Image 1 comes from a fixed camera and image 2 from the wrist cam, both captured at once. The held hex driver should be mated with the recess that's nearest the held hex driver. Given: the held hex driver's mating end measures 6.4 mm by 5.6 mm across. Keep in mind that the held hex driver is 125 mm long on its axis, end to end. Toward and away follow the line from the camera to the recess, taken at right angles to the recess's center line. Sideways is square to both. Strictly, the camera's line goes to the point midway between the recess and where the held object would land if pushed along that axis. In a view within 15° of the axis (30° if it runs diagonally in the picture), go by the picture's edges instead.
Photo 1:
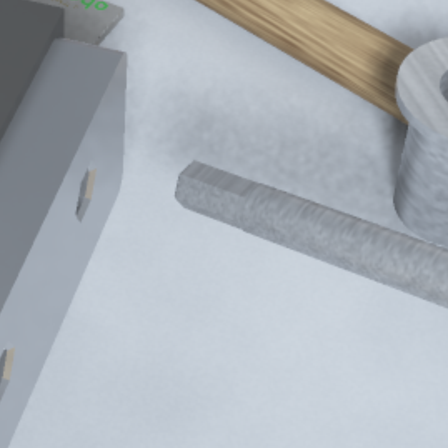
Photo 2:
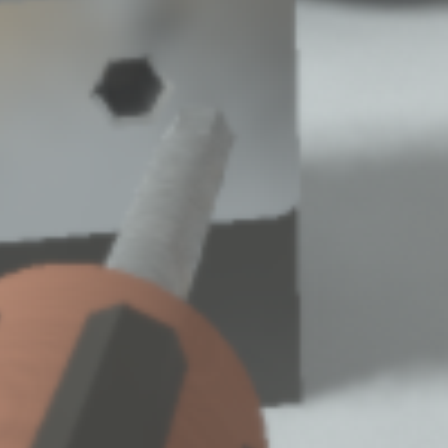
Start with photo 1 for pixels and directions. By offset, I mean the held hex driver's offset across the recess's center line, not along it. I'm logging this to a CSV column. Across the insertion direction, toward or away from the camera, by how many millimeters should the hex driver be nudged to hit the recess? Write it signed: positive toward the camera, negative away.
2.3

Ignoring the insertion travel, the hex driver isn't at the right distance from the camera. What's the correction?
Bring it closer to the camera.

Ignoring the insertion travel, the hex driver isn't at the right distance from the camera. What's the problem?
It's too far from the camera.

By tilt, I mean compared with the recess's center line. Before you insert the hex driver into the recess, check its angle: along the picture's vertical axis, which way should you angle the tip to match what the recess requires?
Down

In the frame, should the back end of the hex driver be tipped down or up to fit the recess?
up

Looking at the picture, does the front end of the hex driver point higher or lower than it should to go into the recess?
higher

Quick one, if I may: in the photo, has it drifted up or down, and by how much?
Up, 4.1 mm

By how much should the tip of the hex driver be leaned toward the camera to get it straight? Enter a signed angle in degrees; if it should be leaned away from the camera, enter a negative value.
20°

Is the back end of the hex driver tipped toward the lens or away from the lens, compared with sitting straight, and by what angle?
Toward the lens, 20°
